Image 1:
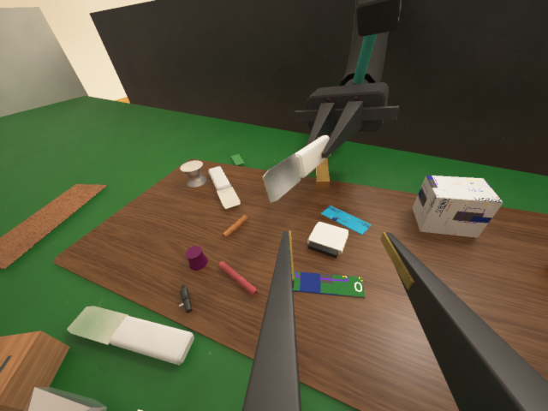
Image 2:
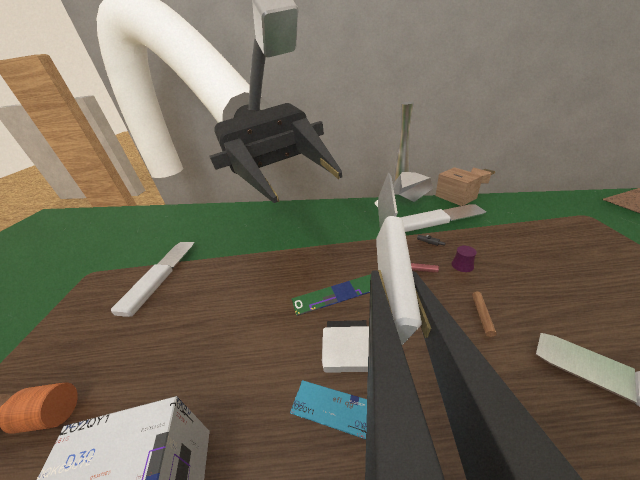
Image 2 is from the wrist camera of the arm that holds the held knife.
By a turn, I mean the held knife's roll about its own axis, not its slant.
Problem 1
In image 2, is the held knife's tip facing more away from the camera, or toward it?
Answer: away
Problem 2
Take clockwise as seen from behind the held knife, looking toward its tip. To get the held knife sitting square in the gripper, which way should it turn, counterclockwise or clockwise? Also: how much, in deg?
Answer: 9° counterclockwise
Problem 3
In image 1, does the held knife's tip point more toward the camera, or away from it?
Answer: toward
